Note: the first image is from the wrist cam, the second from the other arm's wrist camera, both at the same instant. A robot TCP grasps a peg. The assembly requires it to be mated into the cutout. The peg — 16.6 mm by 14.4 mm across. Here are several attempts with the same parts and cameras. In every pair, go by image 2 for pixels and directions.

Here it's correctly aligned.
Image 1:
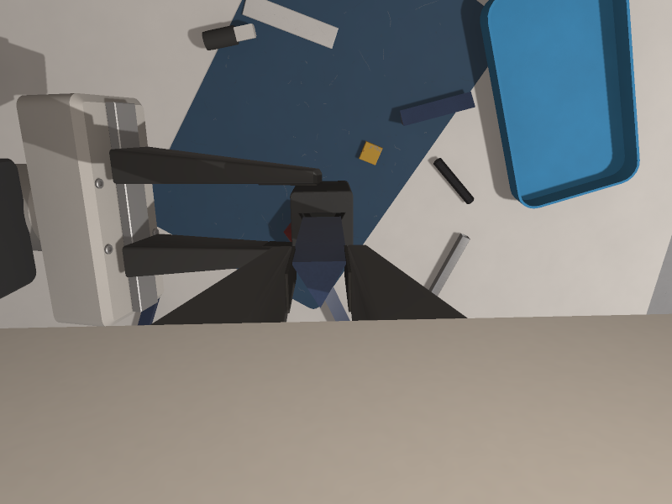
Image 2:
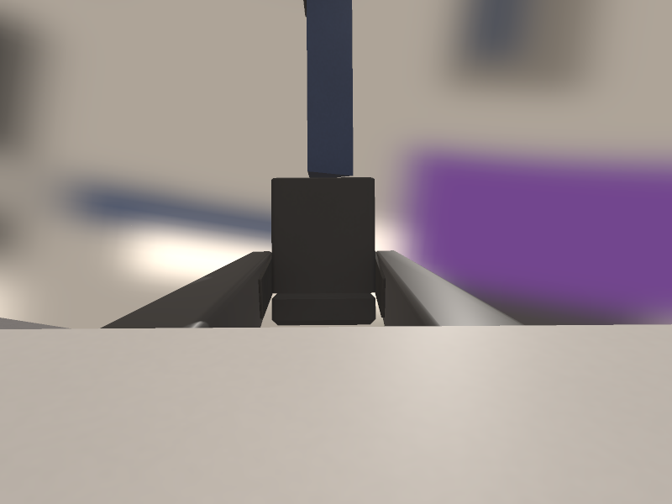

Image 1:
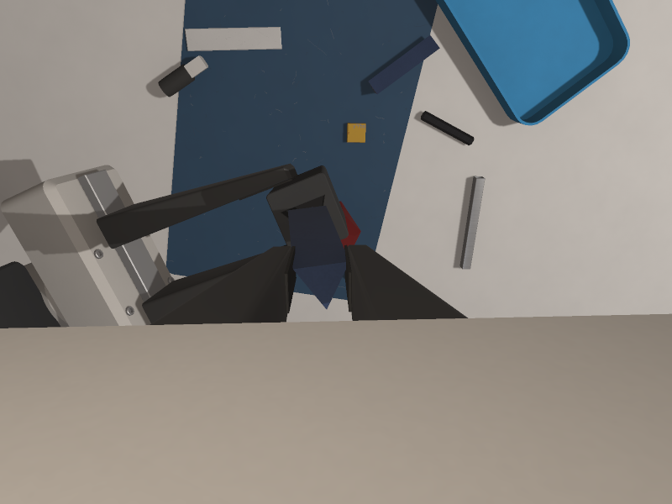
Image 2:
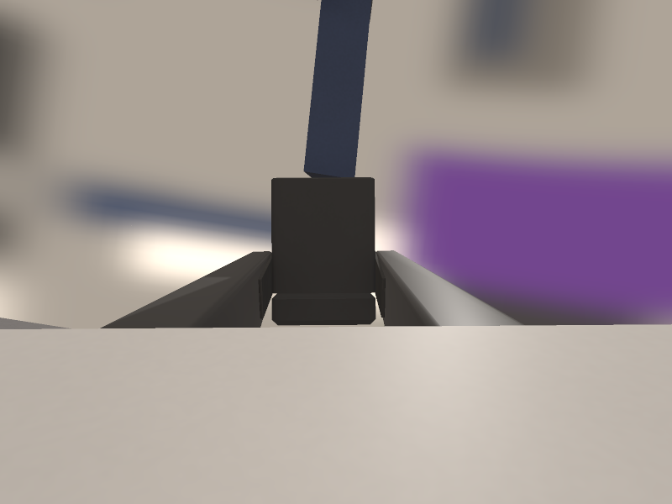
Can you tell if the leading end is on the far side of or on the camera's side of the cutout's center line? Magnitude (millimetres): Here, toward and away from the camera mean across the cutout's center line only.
0.0 mm
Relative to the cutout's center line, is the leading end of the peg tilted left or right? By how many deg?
6 deg left
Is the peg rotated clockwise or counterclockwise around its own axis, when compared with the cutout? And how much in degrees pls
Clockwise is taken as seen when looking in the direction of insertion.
16 deg clockwise
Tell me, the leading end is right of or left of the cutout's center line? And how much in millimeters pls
0.7 mm right
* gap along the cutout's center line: 2.0 mm
